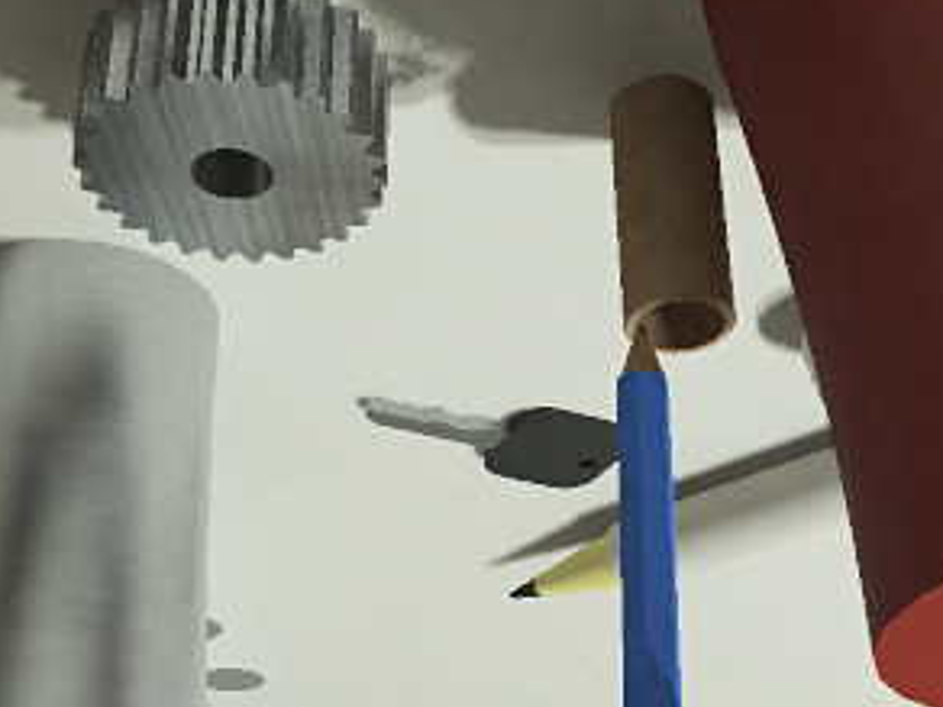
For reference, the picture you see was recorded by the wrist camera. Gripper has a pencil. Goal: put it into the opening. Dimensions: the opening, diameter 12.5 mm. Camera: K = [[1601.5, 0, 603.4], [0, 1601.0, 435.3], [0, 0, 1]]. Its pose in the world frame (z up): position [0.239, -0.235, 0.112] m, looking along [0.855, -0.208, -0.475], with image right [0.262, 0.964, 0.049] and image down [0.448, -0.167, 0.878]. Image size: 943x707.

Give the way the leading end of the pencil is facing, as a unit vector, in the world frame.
[-0.01, 0.04, -1.00]
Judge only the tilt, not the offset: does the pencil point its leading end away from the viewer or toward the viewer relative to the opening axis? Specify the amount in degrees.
1° toward
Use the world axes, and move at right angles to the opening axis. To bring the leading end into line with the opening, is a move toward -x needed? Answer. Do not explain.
No
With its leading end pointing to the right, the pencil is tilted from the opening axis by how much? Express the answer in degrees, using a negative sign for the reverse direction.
2
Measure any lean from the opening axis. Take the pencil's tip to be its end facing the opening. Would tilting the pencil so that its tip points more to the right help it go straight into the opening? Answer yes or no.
no
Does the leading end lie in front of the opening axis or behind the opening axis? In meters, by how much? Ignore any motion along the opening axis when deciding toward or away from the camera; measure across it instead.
0.005 m in front
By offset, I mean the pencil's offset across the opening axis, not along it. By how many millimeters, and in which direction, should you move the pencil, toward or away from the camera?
5 mm away from the camera
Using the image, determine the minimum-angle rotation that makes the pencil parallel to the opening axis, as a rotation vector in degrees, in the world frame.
[-2, -1, 0]
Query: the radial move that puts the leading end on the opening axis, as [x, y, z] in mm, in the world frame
[6.3, 4.0, 0.0]
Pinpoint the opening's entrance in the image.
(680, 326)
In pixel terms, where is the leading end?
(640, 324)
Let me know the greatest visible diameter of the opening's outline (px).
92
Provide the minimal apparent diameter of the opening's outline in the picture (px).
49
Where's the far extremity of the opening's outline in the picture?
(681, 350)
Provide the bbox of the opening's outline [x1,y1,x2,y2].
[634, 301, 726, 350]
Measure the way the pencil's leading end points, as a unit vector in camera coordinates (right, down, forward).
[-0.02, -0.89, 0.46]
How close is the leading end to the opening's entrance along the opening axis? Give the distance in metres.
0.003 m
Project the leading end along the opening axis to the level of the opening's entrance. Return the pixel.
(639, 307)
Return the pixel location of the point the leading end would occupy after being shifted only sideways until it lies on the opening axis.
(681, 342)
